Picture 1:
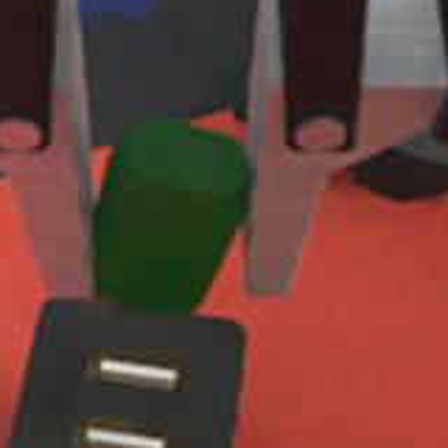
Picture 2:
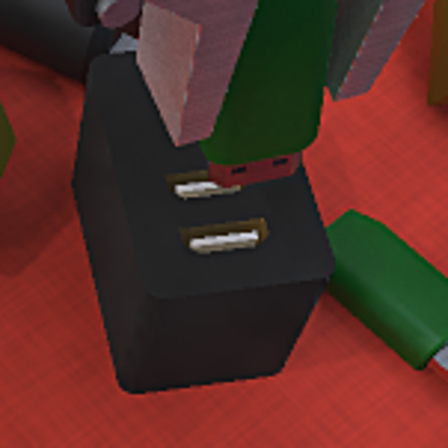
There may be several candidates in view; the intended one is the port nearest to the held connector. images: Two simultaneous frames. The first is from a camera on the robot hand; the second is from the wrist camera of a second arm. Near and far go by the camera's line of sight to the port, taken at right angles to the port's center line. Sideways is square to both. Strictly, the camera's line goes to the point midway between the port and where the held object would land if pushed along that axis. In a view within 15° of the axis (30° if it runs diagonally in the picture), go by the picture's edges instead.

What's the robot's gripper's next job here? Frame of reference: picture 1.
Tilt the held connector's top 10° left and 3° away from the camera, pivoting on its lower end. Shift the held connector 0.002 m toward the camera. Then slide it straight in.

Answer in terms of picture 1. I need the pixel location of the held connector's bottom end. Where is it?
[135, 302]

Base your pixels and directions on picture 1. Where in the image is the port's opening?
[138, 368]

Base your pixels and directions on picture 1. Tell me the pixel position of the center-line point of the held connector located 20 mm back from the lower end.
[158, 239]

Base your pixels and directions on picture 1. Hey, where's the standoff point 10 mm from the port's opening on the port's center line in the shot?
[135, 341]

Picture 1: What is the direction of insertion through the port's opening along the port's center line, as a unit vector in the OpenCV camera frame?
[0.01, 0.45, 0.89]

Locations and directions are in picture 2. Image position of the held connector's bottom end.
[254, 171]

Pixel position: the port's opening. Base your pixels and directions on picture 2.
[225, 236]

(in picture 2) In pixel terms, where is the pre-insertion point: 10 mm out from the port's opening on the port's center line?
[238, 200]

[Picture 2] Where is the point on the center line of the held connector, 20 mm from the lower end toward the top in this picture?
[261, 83]

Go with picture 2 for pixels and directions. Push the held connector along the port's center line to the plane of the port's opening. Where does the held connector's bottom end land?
[227, 244]

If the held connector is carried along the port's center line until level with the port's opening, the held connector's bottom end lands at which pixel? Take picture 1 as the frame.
[140, 358]
